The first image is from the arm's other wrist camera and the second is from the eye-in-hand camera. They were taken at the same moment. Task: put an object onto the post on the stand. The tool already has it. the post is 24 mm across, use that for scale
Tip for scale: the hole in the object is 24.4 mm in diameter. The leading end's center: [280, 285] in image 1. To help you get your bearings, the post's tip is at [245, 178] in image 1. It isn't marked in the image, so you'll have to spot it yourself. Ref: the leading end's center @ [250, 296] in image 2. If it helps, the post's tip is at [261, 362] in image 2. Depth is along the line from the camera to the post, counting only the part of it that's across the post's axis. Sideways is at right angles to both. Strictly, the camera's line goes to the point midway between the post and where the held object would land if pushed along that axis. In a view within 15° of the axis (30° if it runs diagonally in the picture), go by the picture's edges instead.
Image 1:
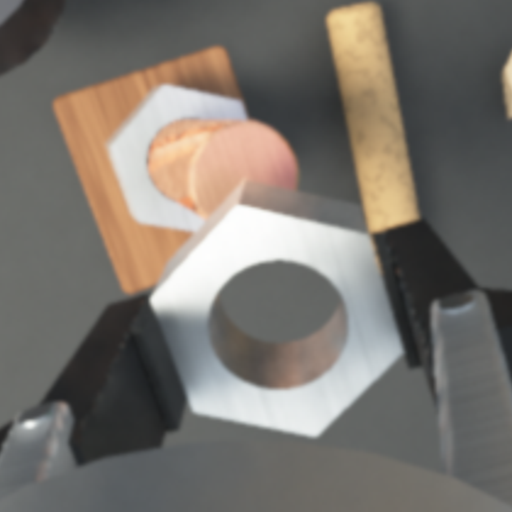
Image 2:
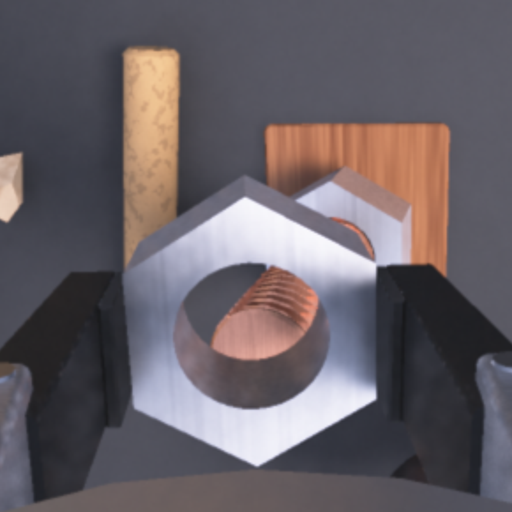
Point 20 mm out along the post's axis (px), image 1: [271, 186]
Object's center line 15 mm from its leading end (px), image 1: [278, 314]
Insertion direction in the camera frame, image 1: [-0.30, -0.14, 0.94]
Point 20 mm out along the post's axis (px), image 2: [229, 410]
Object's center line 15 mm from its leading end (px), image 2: [251, 325]
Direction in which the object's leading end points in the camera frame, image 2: [0.02, -0.25, 0.97]
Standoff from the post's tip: 13.8 mm
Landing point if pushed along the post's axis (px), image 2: [271, 271]
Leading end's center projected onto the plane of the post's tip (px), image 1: [262, 273]

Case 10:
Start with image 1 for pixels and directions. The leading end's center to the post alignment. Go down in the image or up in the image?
Up

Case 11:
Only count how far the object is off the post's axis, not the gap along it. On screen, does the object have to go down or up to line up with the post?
Up

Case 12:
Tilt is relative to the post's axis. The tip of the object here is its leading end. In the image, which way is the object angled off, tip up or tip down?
Tip up

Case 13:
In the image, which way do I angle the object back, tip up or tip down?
Tip down

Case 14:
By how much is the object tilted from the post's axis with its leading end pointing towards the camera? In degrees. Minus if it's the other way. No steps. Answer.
-11

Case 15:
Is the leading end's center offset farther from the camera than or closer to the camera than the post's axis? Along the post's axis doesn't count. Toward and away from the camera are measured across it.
Farther

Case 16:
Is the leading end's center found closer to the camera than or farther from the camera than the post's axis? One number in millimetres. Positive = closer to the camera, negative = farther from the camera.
-12.6

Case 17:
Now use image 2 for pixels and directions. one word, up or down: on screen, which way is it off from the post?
up

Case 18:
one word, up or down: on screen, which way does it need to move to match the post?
down
